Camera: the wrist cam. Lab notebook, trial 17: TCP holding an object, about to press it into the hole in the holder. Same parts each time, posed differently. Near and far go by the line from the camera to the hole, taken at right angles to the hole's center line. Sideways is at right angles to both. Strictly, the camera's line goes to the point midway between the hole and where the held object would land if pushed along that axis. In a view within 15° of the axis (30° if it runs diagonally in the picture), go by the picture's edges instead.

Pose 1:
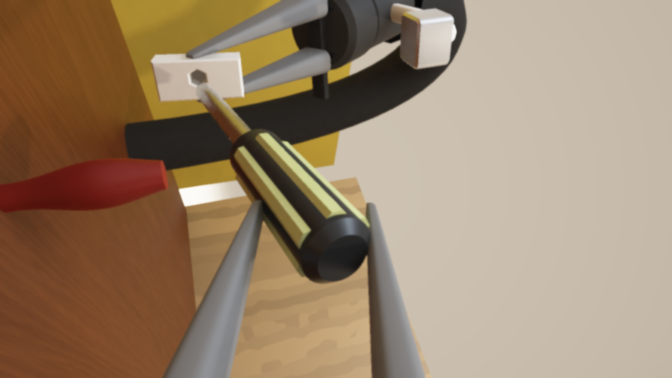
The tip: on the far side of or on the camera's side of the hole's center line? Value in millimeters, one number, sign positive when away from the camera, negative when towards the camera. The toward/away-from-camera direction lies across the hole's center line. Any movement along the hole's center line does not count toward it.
1.8
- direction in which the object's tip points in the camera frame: [-0.48, -0.46, 0.75]

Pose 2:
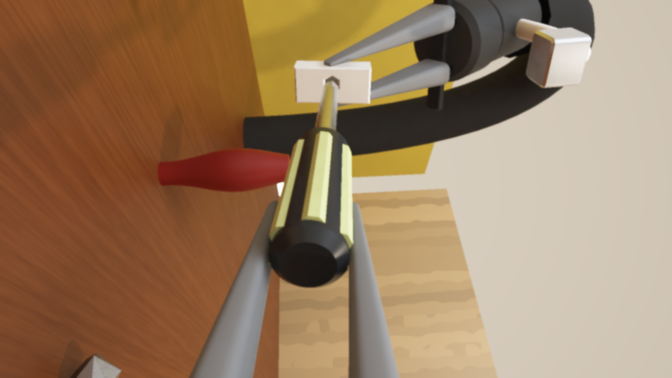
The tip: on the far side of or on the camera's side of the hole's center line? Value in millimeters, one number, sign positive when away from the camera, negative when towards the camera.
-2.2
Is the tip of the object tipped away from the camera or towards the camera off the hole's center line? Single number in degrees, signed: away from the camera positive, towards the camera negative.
0
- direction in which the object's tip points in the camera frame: [0.01, -0.50, 0.87]

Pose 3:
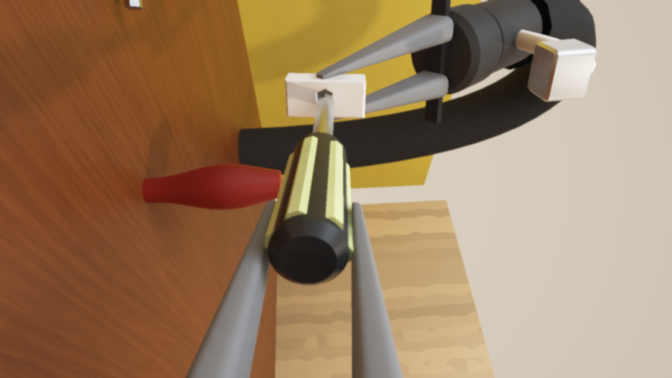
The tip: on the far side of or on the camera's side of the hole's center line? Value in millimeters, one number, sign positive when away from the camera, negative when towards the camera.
1.1
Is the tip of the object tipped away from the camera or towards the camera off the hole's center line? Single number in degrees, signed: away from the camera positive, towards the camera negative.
2
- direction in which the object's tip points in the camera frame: [0.00, -0.45, 0.89]

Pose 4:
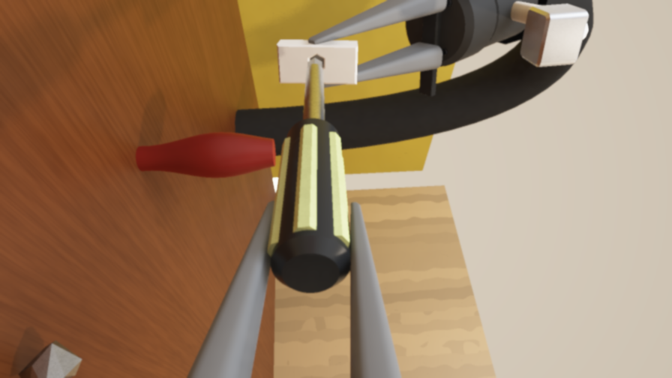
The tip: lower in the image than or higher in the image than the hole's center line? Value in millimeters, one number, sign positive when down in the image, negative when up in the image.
-1.5
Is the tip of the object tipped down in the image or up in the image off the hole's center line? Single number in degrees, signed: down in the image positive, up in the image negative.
-6
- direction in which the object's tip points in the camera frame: [-0.05, -0.58, 0.81]
